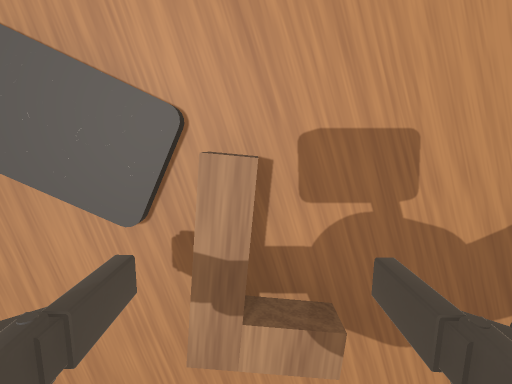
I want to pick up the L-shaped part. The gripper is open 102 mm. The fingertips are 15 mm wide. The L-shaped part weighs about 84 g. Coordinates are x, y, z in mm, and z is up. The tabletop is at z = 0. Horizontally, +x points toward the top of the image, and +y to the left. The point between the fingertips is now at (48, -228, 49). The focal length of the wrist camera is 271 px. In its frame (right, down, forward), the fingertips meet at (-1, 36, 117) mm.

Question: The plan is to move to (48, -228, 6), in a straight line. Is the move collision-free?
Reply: Yes

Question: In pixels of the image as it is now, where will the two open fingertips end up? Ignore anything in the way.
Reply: (168, 240) and (341, 242)

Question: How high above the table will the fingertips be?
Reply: 6 mm

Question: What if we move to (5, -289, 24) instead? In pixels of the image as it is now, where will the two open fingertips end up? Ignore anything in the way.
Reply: (273, 326) and (458, 328)
